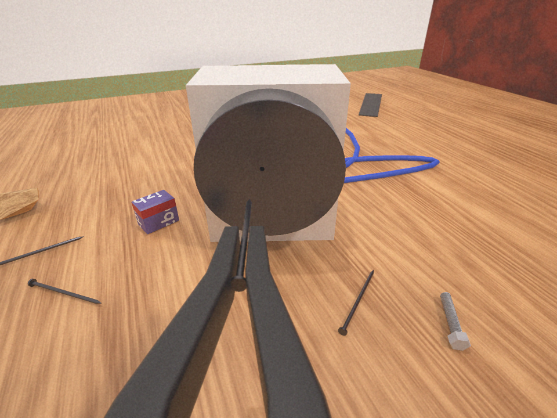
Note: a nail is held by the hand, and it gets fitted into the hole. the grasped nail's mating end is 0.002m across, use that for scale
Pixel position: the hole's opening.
(262, 169)
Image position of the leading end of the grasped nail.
(249, 199)
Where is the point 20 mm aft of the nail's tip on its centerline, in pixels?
(245, 227)
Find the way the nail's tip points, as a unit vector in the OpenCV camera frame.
[-0.02, -0.48, 0.88]
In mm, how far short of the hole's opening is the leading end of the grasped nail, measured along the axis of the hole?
42.0 mm
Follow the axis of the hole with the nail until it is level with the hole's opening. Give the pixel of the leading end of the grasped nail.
(254, 152)
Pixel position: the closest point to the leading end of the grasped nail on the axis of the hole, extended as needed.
(259, 218)
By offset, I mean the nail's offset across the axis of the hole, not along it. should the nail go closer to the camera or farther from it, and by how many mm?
farther from the camera, 8.4 mm
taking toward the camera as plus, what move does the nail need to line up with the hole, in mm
-8.4 mm
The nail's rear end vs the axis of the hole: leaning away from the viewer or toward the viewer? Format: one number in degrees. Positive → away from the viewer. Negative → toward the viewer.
-5
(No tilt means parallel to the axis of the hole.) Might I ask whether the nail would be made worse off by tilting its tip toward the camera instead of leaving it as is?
No
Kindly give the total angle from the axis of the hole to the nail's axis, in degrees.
5
